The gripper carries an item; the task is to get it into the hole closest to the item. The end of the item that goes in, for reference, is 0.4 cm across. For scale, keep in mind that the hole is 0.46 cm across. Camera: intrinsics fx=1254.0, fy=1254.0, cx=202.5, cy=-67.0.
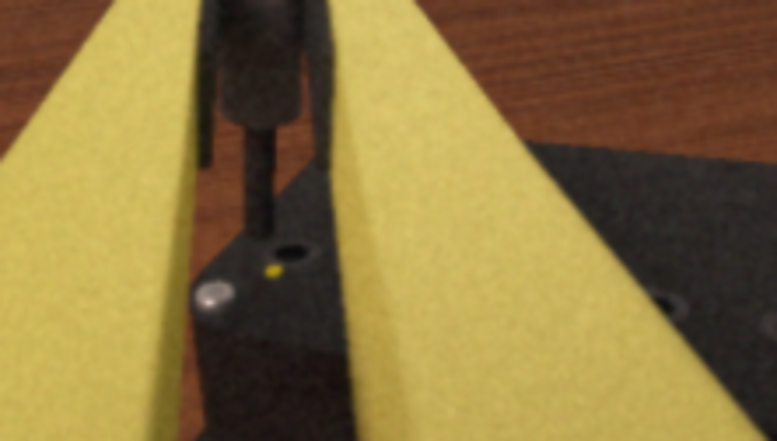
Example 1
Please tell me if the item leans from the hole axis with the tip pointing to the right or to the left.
Left
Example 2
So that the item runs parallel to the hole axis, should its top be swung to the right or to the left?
Left
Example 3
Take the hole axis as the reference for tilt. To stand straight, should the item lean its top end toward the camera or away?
away
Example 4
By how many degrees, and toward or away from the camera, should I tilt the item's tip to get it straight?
7 degrees, toward the camera.
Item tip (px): (258, 235)
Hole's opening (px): (291, 253)
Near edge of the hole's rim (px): (292, 262)
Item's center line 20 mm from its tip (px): (260, 94)
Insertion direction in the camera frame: [0.12, 0.97, 0.23]
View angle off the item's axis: 57°
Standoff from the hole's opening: 0.38 cm
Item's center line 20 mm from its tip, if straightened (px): (241, 87)
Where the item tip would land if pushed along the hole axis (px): (261, 262)
